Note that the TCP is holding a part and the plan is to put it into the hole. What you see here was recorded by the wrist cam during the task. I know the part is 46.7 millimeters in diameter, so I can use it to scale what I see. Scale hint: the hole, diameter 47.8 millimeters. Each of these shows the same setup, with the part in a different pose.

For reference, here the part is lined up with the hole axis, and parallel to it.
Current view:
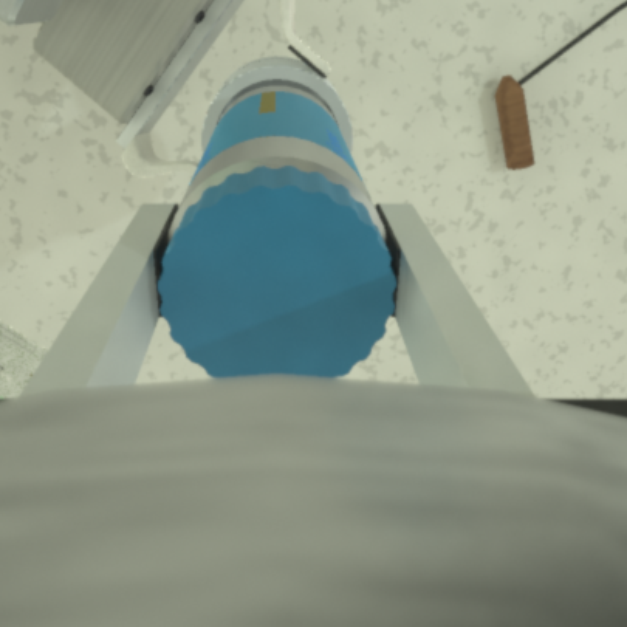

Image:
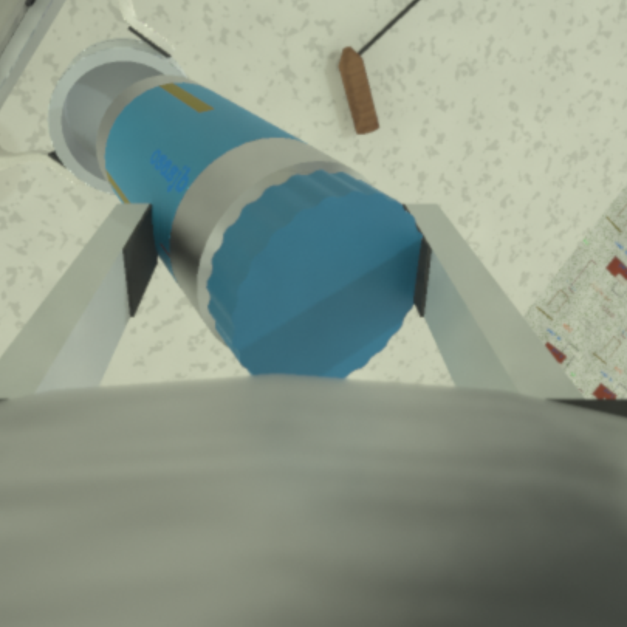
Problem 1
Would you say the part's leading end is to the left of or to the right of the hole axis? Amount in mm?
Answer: 12.1 mm right
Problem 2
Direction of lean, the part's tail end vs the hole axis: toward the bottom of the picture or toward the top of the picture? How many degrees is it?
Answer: 2° down
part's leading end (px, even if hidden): x=164, y=143
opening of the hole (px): x=128, y=125
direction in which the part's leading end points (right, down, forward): [-0.47, -0.40, 0.79]

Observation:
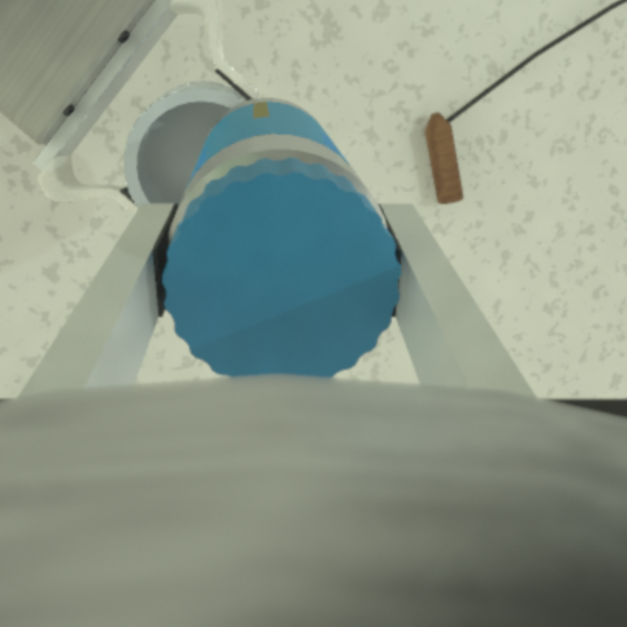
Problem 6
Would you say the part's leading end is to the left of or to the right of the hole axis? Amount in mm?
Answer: 23.3 mm right
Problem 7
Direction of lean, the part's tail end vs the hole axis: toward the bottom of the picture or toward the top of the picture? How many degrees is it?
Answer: 1° down
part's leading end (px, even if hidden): x=267, y=162
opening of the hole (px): x=203, y=167
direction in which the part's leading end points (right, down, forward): [-0.04, -0.33, 0.94]

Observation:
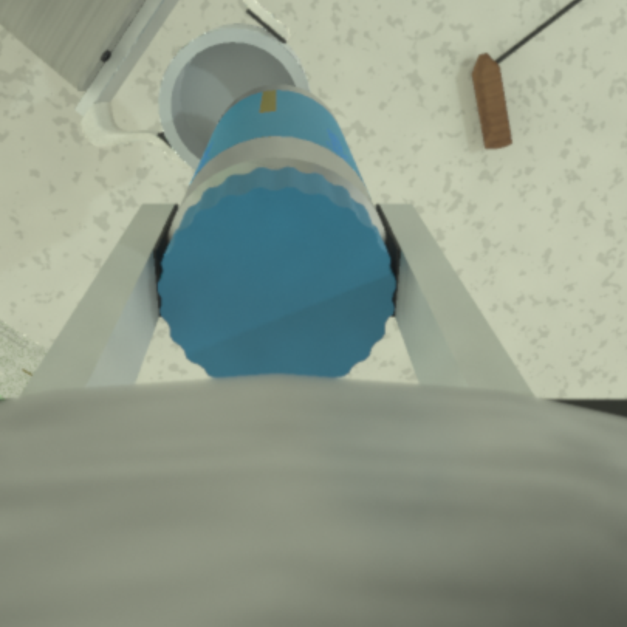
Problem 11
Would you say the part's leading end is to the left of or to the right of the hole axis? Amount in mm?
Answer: 15.8 mm right
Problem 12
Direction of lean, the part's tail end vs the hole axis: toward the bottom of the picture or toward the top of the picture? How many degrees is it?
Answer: 0°
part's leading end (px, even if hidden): x=277, y=149
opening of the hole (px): x=235, y=109
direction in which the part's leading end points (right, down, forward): [0.00, -0.39, 0.92]

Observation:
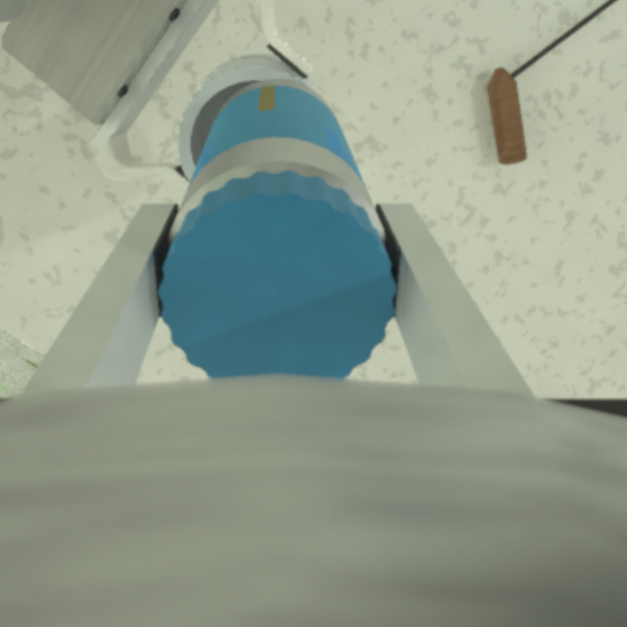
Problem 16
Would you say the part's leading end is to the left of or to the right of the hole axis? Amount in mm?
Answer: 7.2 mm right
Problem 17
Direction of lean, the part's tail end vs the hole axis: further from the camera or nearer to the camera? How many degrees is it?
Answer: 0°
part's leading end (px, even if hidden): x=276, y=144
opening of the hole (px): x=256, y=147
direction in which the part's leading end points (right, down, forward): [0.00, -0.41, 0.91]
